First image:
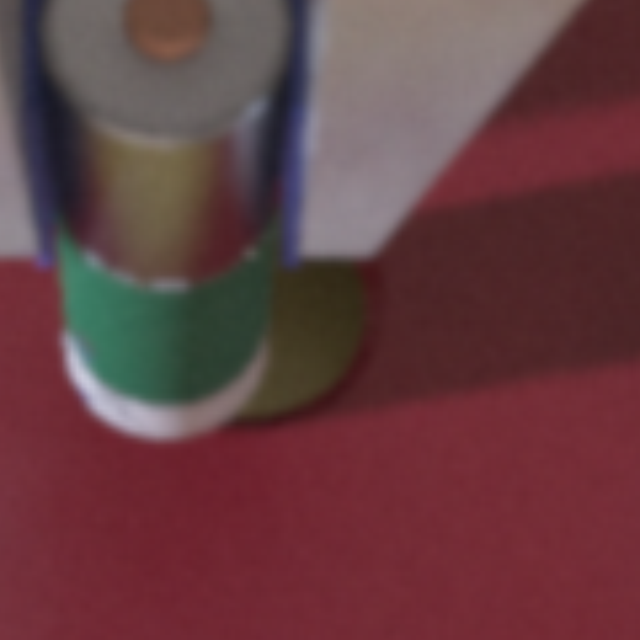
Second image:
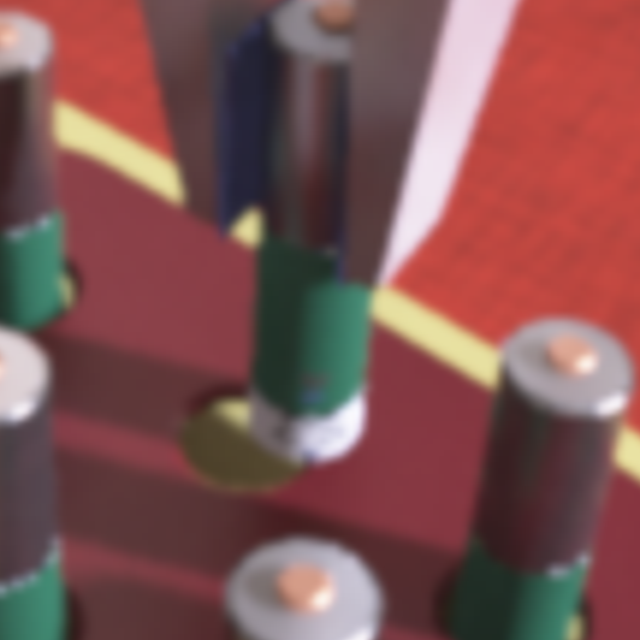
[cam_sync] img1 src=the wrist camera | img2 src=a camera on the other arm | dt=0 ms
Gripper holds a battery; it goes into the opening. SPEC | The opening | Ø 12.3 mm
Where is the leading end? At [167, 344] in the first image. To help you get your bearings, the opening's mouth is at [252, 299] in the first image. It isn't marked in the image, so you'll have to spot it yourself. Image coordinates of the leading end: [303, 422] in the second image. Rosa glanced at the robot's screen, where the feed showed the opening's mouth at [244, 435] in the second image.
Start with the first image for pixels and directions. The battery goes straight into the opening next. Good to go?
No. Shift the battery 4 mm to the right and 3 mm away from the viewer. Then push it straight in.

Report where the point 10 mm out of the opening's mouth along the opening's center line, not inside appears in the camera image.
[257, 238]

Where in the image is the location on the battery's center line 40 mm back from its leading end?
[167, 59]

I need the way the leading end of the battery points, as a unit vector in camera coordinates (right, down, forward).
[-0.01, 0.31, 0.95]

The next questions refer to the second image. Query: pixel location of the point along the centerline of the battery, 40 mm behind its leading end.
[331, 66]

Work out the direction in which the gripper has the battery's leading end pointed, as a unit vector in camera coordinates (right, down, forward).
[-0.01, 0.66, 0.75]

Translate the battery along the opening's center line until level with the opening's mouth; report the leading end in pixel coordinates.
[302, 434]

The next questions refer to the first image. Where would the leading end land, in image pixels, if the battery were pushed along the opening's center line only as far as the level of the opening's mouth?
[167, 353]
